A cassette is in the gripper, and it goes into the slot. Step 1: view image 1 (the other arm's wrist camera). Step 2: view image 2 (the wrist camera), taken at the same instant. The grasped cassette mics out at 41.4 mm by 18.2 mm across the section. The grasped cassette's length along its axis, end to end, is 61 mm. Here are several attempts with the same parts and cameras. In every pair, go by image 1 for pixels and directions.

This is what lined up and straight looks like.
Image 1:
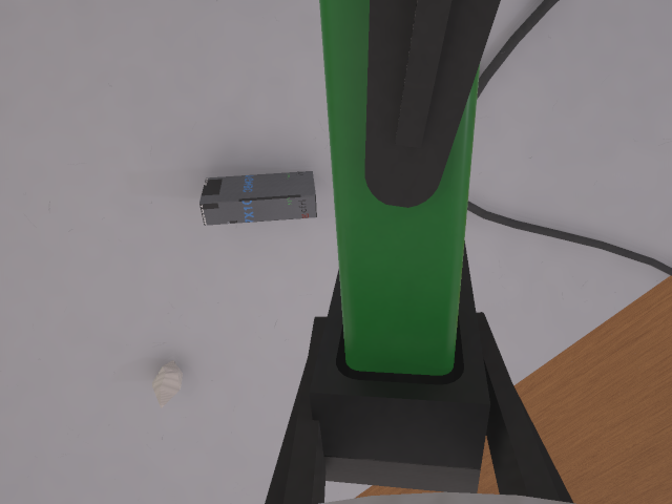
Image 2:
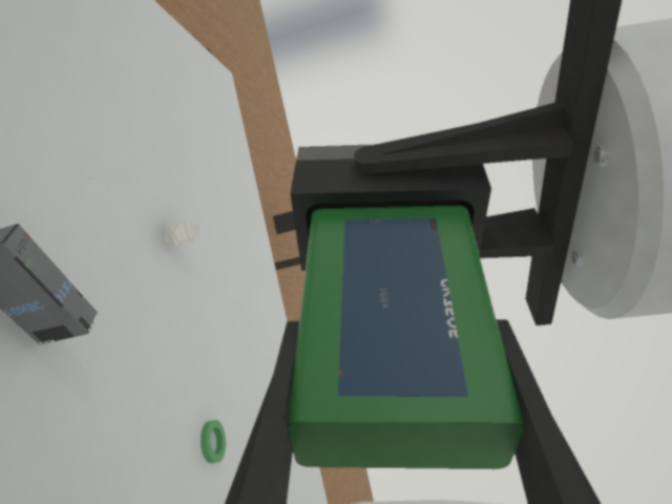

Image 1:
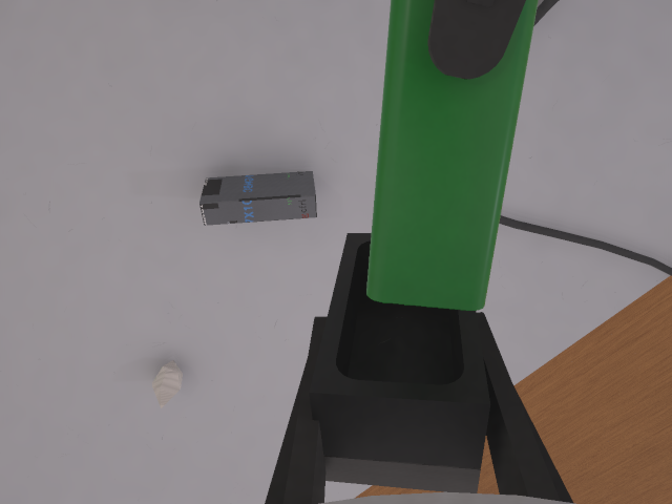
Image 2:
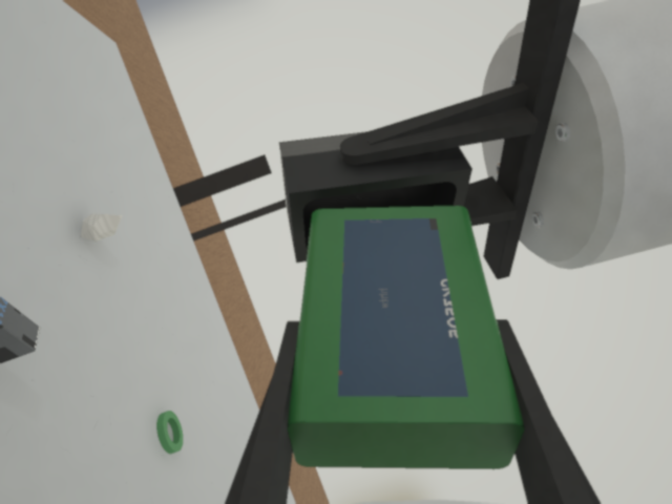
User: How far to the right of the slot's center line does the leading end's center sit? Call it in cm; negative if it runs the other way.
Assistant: +0.30
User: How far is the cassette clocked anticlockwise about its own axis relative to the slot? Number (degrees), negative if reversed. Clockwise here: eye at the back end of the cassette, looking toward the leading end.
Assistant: +2
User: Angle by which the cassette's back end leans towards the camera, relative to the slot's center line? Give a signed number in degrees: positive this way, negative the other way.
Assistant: -13
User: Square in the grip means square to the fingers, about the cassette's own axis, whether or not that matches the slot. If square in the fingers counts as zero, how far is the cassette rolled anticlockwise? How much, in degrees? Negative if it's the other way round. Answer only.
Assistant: 0
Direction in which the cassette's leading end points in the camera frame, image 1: [-0.06, 0.94, 0.34]

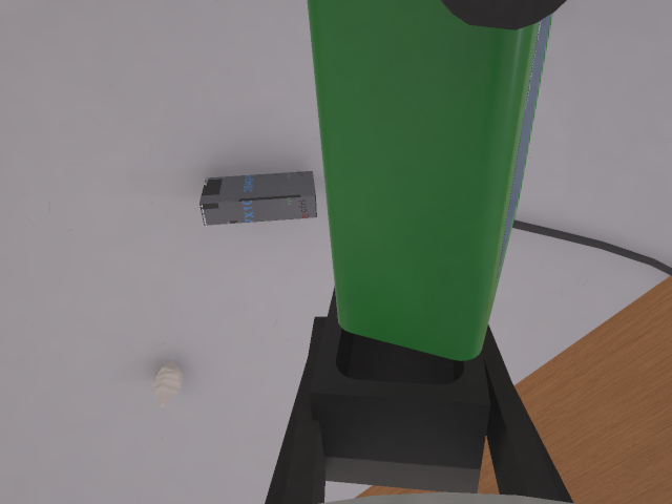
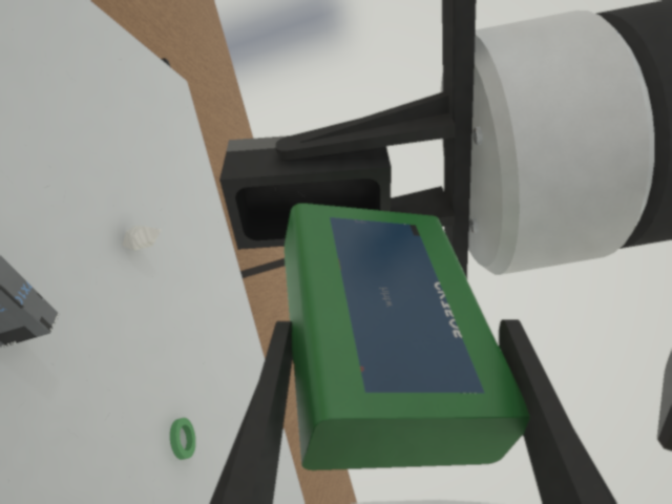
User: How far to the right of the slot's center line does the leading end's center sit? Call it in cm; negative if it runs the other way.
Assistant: +0.65
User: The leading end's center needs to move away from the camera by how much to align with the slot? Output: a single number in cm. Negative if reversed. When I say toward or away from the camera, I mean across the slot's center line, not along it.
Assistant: +1.48
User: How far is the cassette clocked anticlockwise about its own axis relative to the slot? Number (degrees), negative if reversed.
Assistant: -15
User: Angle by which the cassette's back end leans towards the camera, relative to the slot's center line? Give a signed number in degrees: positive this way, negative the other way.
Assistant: +5
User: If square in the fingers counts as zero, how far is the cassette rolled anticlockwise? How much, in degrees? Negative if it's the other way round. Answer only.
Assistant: -15
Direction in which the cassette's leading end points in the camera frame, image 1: [0.07, 0.79, 0.60]

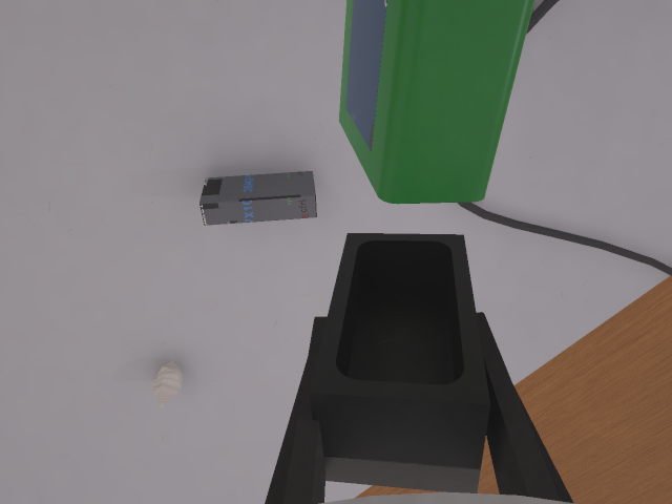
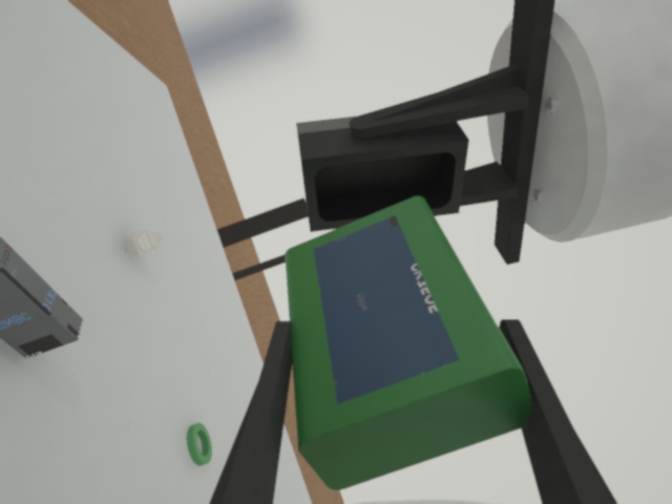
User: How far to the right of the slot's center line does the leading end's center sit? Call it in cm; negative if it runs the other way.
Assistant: -0.04
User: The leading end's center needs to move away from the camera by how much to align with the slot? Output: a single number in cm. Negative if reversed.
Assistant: -1.20
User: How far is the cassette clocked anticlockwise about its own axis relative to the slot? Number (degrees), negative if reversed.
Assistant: +18
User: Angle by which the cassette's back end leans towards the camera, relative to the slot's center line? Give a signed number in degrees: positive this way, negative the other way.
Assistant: +1
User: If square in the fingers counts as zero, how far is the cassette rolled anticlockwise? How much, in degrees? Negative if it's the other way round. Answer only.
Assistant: +19
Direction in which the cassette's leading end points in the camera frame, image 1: [-0.06, 0.83, 0.55]
